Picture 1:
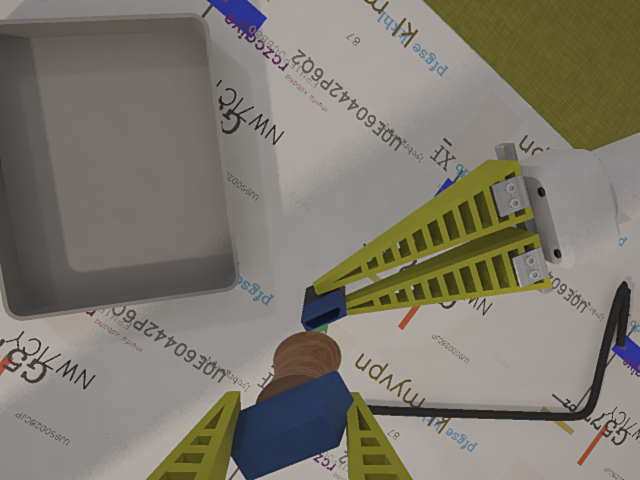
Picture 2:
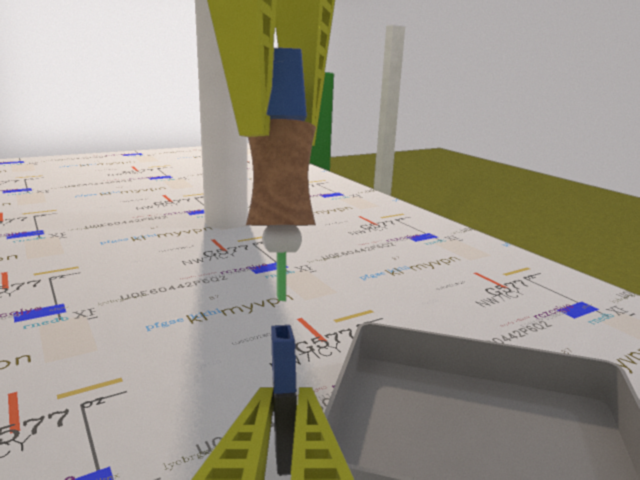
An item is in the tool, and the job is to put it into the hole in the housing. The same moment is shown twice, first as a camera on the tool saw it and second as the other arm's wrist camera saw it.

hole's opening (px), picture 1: (323, 318)
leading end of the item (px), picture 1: (313, 332)
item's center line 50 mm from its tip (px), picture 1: (299, 391)
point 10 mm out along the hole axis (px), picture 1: (323, 327)
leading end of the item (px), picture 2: (281, 298)
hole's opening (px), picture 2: (282, 332)
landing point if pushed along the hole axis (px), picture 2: (282, 328)
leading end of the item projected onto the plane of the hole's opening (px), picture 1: (314, 322)
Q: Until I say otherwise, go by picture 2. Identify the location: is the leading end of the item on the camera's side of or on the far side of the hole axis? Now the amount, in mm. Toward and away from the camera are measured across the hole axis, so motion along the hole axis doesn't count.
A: far side, 5 mm
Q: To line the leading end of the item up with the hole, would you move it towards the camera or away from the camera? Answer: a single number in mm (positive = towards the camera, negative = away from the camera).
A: 5
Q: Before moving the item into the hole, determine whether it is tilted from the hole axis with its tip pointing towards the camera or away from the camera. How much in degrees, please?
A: towards, 3.7°
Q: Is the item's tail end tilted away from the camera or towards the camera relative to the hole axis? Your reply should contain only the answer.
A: away
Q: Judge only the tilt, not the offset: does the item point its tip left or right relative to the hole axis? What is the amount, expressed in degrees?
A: left, 1.6°
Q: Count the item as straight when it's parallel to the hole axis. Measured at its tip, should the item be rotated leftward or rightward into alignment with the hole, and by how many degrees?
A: Rightward, 1.6°
